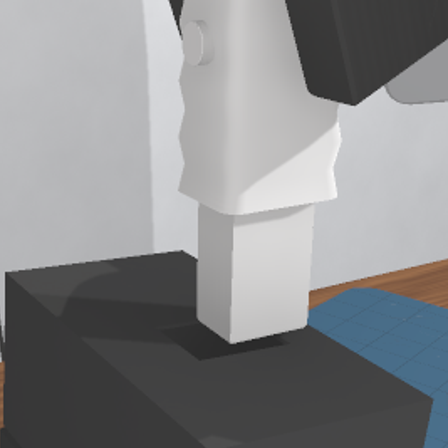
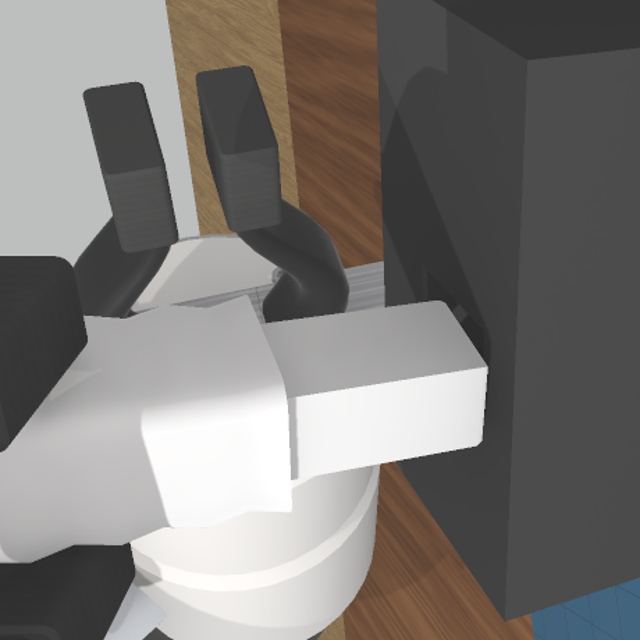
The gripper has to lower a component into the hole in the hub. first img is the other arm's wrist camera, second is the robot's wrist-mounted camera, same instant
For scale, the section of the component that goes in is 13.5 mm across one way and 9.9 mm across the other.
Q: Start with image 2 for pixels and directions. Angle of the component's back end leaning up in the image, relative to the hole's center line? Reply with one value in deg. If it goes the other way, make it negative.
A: 4
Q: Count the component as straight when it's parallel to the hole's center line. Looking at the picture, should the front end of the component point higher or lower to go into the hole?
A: higher
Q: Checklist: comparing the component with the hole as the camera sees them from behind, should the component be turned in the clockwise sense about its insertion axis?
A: No
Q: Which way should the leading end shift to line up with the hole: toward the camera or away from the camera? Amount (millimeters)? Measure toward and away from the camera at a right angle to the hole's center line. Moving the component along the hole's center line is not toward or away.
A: away, 4.6 mm
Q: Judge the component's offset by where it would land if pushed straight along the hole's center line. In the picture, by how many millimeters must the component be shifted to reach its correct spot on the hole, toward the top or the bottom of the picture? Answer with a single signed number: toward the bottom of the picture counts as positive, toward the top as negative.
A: -2.8 mm
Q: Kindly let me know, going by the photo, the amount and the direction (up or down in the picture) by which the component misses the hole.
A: Down, 2.8 mm
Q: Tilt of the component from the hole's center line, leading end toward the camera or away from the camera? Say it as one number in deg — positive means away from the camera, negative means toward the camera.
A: -3
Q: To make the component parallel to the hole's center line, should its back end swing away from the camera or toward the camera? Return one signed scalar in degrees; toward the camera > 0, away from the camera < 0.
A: 3
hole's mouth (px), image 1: [222, 335]
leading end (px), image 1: [251, 324]
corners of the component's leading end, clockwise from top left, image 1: [199, 320], [269, 306], [304, 327], [231, 343]
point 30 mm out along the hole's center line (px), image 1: [243, 138]
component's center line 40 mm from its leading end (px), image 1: [261, 57]
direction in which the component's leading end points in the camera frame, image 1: [0.03, 0.92, 0.39]
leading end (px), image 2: [463, 370]
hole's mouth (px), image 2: [451, 347]
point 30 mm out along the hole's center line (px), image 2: [176, 406]
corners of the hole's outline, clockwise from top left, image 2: [423, 269], [481, 332], [479, 427], [424, 359]
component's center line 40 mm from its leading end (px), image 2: [64, 434]
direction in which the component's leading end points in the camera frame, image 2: [0.92, -0.16, 0.37]
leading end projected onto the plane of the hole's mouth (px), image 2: [471, 369]
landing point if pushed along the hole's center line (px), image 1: [250, 329]
